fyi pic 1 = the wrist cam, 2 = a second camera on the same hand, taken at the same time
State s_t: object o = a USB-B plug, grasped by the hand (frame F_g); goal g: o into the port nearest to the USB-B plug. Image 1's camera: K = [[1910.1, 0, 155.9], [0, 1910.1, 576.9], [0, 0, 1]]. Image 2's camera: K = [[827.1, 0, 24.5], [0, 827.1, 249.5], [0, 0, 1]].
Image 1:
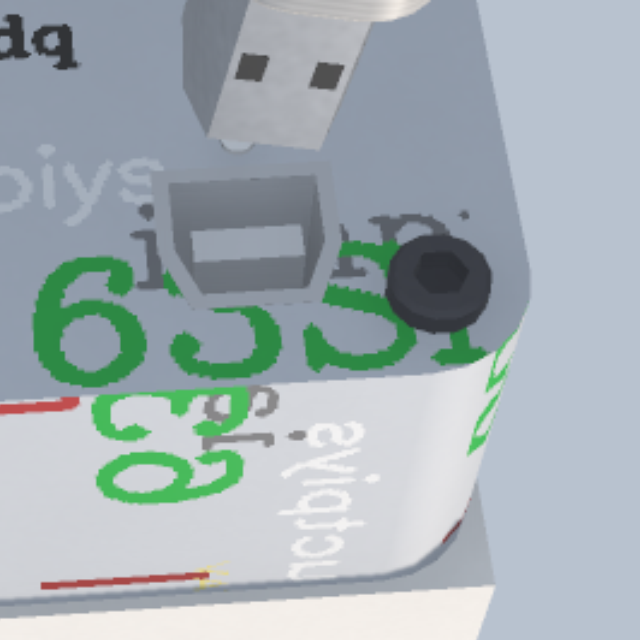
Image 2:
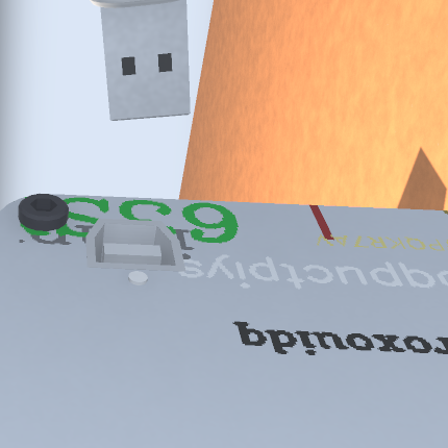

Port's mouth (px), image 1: [248, 234]
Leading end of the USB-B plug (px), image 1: [261, 86]
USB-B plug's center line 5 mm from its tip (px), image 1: [284, 19]
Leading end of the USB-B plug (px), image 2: [149, 105]
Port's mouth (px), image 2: [133, 243]
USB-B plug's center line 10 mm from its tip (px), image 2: [143, 9]
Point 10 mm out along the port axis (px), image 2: [142, 165]
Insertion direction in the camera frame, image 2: [-0.03, 0.82, 0.57]
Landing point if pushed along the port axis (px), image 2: [134, 230]
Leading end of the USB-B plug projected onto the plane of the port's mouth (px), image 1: [247, 274]
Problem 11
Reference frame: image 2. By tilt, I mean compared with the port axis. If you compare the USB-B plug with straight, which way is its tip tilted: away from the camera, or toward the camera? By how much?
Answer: Toward the camera, 2 degrees
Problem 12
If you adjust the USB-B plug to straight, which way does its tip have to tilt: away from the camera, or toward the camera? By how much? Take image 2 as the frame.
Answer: Away from the camera, 2 degrees
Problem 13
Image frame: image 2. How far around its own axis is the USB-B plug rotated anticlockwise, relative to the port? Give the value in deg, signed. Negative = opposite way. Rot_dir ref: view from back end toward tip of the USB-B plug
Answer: -4
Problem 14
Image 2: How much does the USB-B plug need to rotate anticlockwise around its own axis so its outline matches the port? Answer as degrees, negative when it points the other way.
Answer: +4
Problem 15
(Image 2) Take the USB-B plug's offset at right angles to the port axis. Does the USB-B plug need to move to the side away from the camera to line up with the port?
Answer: No
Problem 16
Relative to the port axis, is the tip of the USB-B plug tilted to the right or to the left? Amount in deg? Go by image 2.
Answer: Right, 10°
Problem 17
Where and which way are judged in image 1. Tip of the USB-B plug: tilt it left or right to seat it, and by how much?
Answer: Right by 10°
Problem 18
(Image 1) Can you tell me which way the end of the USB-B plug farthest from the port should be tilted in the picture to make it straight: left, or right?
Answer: Left
